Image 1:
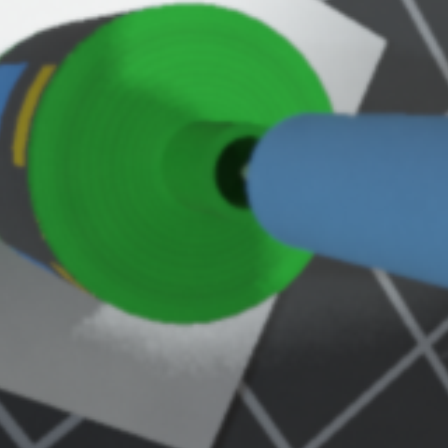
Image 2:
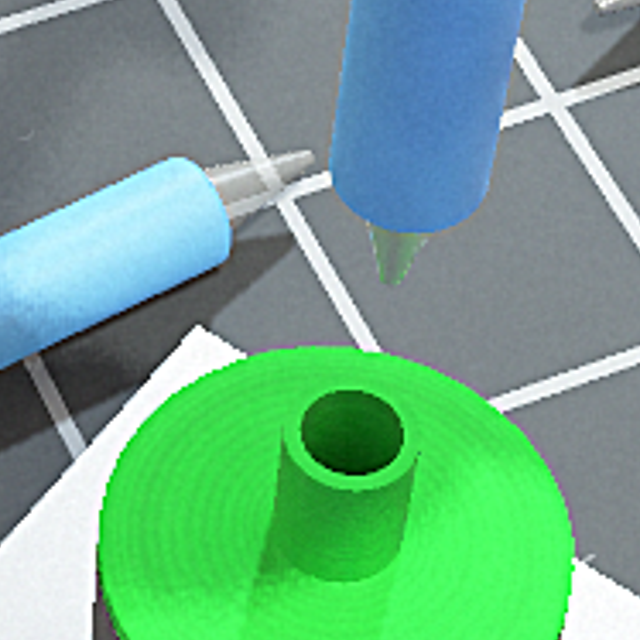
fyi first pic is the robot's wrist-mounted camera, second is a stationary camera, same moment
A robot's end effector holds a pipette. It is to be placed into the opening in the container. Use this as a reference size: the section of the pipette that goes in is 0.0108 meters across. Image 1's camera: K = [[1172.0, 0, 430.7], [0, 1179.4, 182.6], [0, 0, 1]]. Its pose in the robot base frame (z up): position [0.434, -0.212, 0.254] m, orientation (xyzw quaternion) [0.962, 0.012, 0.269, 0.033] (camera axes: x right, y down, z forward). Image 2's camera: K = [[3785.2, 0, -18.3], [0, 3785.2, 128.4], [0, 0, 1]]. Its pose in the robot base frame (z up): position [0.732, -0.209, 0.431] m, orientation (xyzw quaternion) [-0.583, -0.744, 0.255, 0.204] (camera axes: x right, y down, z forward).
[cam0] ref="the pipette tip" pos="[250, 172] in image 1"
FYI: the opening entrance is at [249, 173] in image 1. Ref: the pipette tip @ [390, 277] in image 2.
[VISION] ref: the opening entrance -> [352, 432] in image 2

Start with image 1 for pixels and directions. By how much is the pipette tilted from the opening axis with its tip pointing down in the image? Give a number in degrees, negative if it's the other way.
0
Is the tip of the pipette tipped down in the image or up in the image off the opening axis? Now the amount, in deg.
0°
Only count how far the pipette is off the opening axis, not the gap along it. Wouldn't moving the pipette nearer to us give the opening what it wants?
No
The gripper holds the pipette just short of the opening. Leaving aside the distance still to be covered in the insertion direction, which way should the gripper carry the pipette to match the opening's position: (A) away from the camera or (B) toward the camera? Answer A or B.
A
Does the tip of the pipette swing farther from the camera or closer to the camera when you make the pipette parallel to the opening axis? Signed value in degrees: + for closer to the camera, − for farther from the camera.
0
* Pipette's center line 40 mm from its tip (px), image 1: [399, 193]
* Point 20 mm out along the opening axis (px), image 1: [306, 182]
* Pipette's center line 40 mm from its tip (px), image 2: [431, 36]
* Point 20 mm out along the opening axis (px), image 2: [368, 325]
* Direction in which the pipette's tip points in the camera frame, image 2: [-0.01, 0.62, 0.79]
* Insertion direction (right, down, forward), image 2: [-0.01, 0.62, 0.79]
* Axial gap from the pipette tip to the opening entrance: 19 mm
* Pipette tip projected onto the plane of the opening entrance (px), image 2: [375, 377]
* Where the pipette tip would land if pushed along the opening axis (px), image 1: [201, 164]
